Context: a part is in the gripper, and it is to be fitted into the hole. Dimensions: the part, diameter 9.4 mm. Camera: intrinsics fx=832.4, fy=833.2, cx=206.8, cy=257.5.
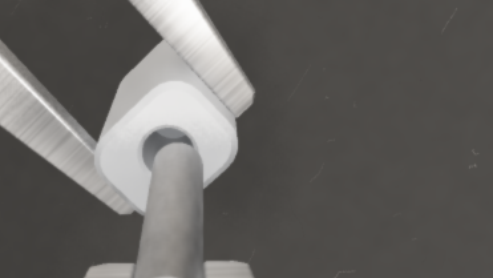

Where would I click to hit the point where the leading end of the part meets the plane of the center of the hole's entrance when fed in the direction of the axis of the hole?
[179, 148]
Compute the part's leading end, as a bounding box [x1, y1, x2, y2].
[158, 145, 198, 184]
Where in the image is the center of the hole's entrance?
[168, 154]
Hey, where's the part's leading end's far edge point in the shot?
[176, 184]
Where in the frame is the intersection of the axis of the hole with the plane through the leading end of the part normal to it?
[166, 172]
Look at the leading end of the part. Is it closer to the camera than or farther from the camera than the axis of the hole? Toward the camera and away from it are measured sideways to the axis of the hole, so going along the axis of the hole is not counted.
closer
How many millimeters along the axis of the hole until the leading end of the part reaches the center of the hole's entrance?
10.6 mm
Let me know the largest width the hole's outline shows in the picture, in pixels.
53 px
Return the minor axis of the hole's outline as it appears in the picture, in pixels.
50 px
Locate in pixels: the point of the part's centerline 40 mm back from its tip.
[170, 255]
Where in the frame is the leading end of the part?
[178, 165]
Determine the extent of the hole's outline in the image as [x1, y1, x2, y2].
[141, 129, 194, 179]
